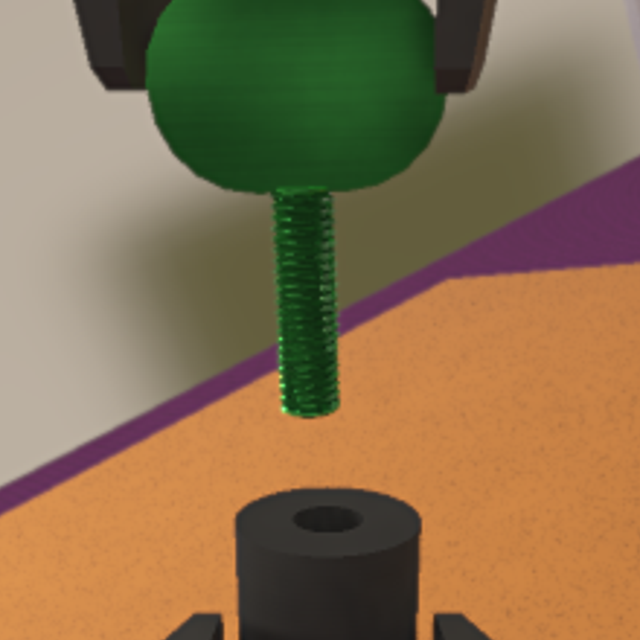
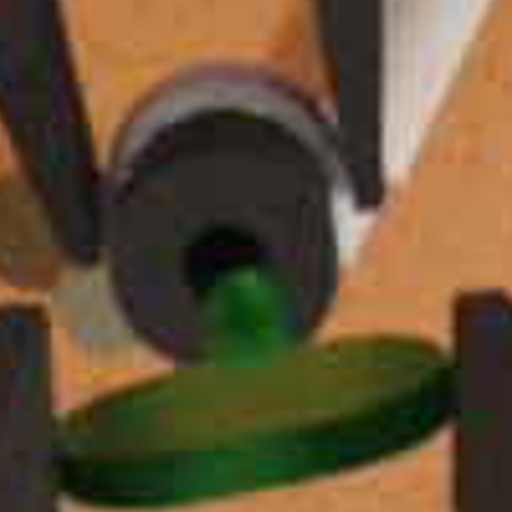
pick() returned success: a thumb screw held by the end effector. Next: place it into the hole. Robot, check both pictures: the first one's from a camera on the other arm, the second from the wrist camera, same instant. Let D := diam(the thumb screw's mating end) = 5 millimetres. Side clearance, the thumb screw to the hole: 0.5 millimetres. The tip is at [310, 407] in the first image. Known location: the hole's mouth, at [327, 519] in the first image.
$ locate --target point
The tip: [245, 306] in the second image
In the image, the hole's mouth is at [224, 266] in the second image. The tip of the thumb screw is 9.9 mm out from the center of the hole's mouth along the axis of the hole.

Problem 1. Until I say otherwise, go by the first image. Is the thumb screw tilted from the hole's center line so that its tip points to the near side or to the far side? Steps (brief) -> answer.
If it were straight, the thumb screw would be seen about 74° from end-on
It's seen about 68° from end-on
Its tail end leans 74 - 68 = 6° to the near side, so its tip points to the far side
=> far side
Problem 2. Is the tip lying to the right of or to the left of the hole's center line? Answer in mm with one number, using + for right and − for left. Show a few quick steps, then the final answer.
Tip at [310, 407], hole at [327, 519]
Gap along the axis ≈ 9.9 mm
Pushed straight in, it lands at [311, 520]
Its miss has a component of 16.6 px left
Scale that way ≈ 11.76 px/mm
Offset = 16.6 / 11.76 = 1.4 mm
=> -1.4
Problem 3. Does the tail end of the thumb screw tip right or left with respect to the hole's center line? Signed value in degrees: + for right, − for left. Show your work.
Tip at [310, 407]
20 mm back along its center line: [300, 149]
If it were straight, that would be at [308, 145]
The difference has a component of 7.9 px left
At about 13.65 px/mm, that's 7.9 / 13.65 = 0.6 mm
Its tail end leans asin(0.6 / 20) = 2° that way, so its tip points right
=> -2
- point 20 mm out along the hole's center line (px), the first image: [327, 280]
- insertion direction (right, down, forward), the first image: [0.00, 0.91, 0.42]
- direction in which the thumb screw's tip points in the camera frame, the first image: [0.03, 0.86, 0.50]
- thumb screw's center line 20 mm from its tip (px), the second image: [251, 394]
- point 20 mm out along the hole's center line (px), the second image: [224, 372]
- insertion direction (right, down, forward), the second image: [0.00, -0.28, 0.96]
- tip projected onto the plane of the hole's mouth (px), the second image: [243, 258]
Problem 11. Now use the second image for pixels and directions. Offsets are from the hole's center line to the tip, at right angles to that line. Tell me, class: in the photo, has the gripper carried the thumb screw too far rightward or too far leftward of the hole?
It has carried it too far rightward.
